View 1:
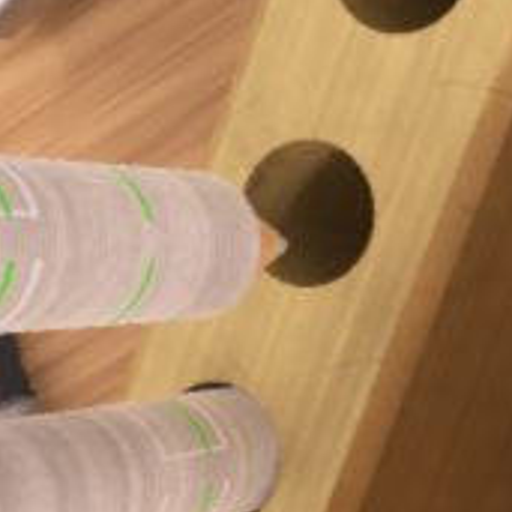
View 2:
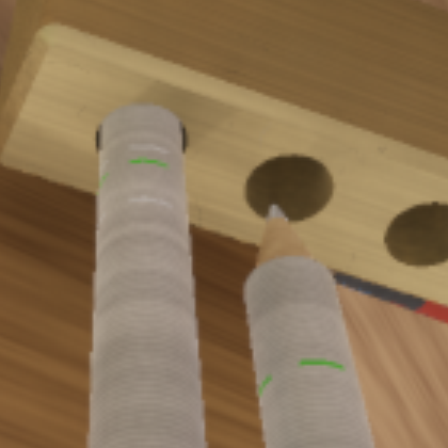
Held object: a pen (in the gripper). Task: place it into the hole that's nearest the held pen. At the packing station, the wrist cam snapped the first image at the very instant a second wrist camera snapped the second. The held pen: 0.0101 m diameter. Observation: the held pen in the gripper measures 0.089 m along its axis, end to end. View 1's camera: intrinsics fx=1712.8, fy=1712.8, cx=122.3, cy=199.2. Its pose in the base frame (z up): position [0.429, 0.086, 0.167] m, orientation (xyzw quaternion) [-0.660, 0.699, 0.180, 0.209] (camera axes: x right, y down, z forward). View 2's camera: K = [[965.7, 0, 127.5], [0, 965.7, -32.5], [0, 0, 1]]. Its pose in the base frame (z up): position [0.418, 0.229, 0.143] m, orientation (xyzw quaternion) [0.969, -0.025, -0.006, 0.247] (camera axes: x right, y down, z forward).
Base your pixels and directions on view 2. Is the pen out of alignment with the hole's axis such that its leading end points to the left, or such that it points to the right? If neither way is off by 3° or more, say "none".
none
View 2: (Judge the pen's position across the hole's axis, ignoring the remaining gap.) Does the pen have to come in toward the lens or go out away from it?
out
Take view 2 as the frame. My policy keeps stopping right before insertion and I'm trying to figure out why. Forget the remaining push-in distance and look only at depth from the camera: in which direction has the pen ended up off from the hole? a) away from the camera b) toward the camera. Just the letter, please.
b
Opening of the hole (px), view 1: (306, 213)
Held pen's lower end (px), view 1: (280, 244)
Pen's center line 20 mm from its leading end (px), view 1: (142, 244)
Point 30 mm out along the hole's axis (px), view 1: (93, 205)
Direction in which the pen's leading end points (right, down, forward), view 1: [0.53, 0.02, 0.85]
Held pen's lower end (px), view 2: (273, 207)
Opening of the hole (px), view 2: (289, 189)
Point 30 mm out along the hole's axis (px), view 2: (332, 392)
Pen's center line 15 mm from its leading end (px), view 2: (291, 302)
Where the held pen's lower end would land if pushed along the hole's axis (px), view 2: (270, 187)
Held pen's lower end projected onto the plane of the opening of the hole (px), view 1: (302, 245)
